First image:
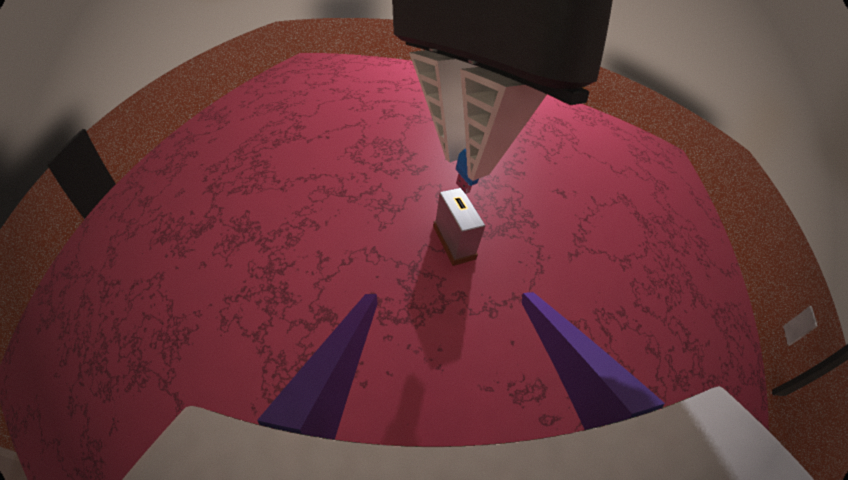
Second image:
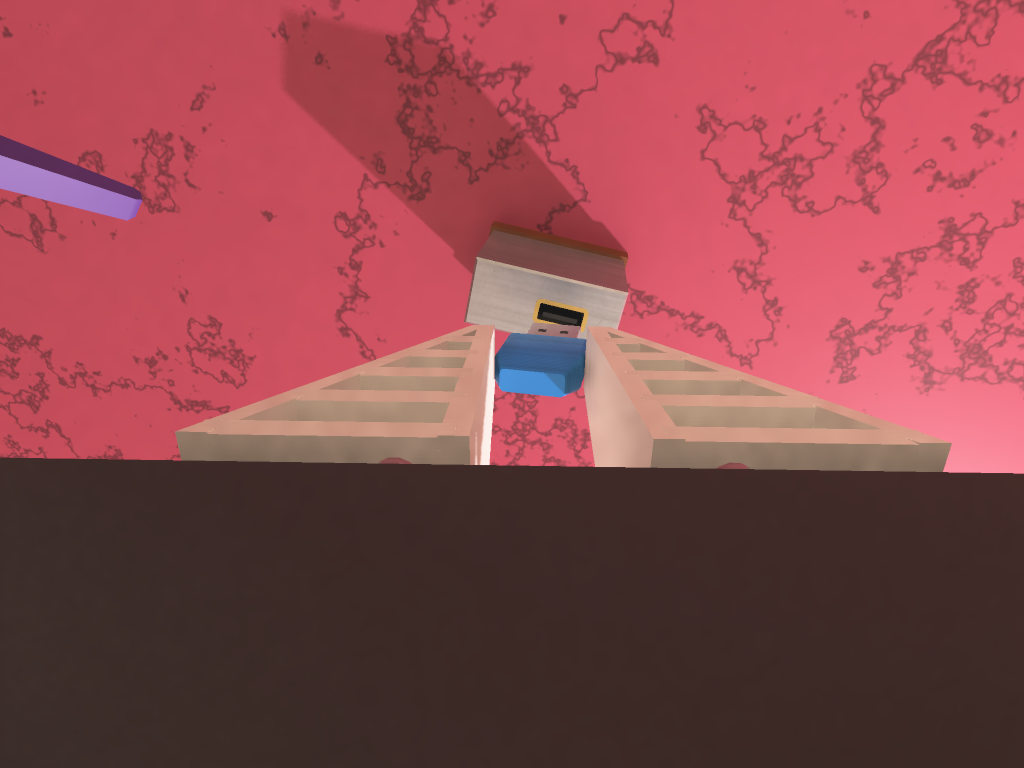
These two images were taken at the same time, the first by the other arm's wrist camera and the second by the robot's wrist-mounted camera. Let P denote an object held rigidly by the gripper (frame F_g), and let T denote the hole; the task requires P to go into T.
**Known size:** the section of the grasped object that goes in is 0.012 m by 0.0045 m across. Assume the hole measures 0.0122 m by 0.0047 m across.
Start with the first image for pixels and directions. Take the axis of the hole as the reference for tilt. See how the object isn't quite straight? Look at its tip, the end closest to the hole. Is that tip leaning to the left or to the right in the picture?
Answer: Left
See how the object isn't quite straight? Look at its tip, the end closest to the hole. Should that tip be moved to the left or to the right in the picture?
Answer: Right
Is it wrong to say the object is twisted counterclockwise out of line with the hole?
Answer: No
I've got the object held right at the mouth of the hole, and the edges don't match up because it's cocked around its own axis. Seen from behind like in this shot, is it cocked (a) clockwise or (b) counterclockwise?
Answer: b
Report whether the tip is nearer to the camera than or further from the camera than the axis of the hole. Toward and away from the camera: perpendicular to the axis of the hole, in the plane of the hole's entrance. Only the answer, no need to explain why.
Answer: nearer
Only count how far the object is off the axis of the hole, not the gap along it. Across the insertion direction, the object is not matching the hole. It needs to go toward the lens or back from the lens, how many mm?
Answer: Back from the lens, 1.0 mm.
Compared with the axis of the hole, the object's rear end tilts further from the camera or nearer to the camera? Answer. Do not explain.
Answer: nearer
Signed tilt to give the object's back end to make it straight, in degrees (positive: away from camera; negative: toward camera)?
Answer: +5°
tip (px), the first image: (462, 187)
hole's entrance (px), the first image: (460, 203)
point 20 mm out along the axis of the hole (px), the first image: (464, 183)
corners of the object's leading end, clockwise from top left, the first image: (455, 183), (460, 181), (470, 192), (465, 194)
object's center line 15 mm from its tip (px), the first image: (467, 173)
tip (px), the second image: (556, 332)
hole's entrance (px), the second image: (560, 315)
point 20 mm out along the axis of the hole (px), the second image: (556, 343)
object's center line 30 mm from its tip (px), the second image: (533, 379)
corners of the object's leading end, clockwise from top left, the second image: (533, 322), (581, 326), (580, 343), (532, 339)
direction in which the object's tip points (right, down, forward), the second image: [0.22, -0.39, 0.89]
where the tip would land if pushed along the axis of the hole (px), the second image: (559, 311)
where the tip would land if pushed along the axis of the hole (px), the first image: (459, 203)
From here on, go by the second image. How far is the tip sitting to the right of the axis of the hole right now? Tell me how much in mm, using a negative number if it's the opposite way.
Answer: -0.3
